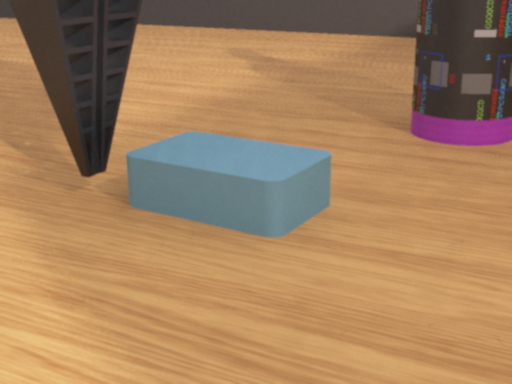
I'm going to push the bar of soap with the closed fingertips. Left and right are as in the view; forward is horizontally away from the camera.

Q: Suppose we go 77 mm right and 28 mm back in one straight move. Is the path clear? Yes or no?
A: No
